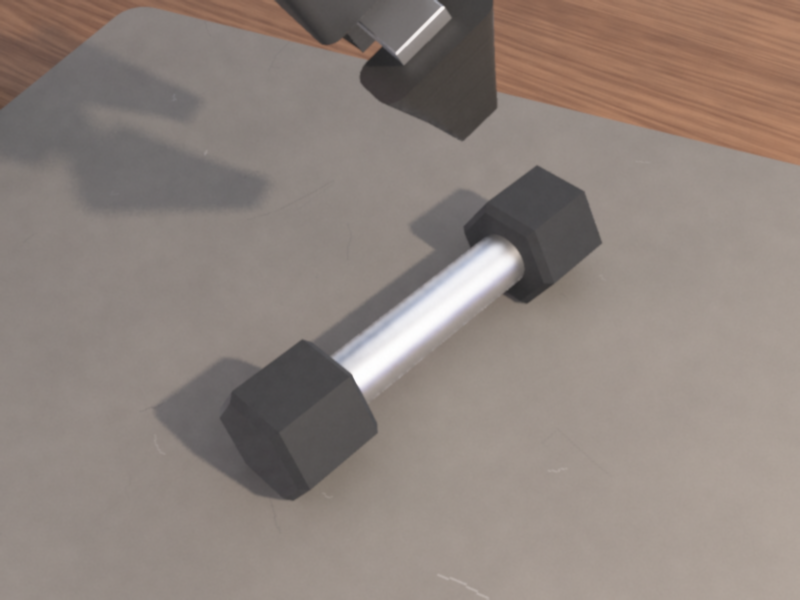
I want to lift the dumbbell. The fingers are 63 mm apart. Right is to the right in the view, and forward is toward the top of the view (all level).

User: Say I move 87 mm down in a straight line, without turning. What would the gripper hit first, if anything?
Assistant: The dumbbell
